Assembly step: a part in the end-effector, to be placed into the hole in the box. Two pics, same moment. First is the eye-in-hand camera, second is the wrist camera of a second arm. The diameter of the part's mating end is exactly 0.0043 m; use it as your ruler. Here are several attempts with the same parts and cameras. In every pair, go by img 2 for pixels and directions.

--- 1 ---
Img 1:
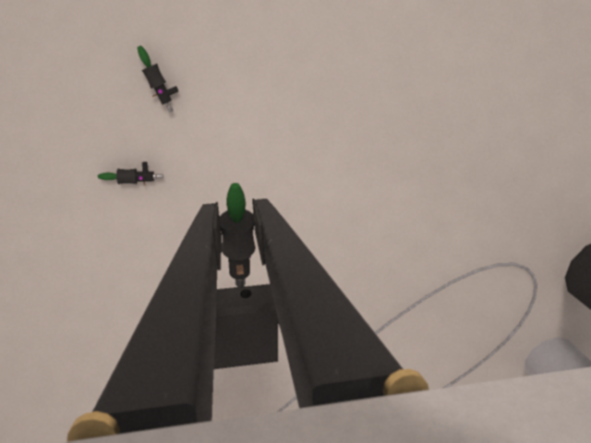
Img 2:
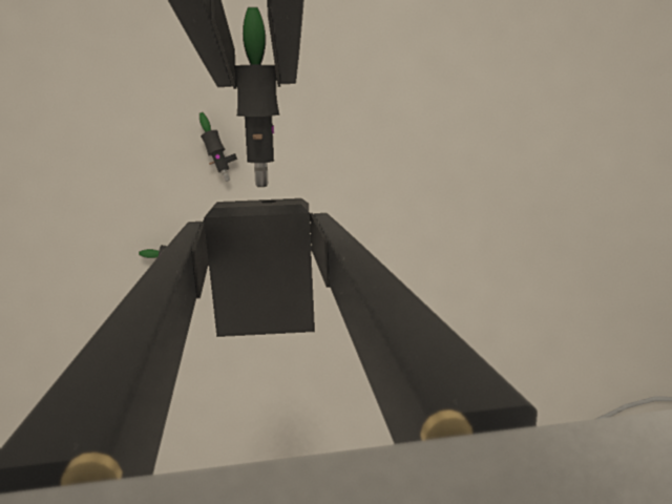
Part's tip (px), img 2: (261, 186)
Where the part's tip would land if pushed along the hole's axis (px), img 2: (263, 201)
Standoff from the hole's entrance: 4.7 mm

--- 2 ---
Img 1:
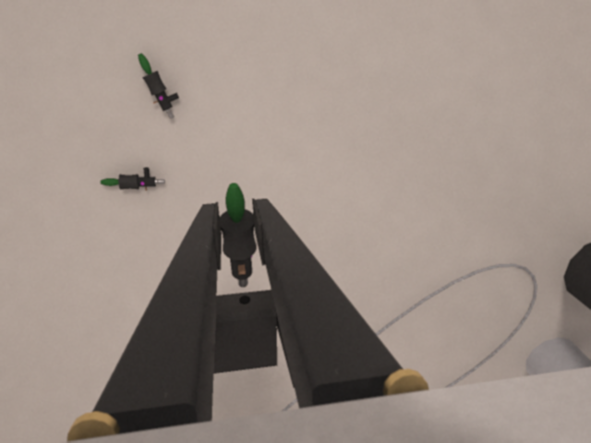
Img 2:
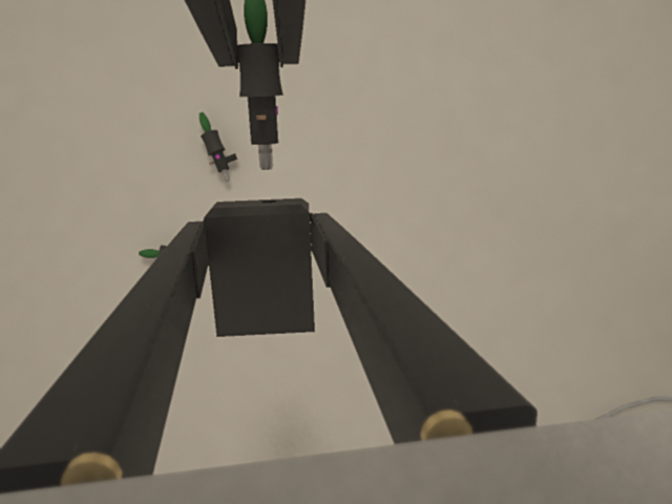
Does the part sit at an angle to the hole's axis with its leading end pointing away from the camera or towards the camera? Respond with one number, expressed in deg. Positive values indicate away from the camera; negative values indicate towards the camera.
0
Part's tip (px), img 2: (266, 169)
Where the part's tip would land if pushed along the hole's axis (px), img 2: (268, 201)
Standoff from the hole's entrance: 10.2 mm
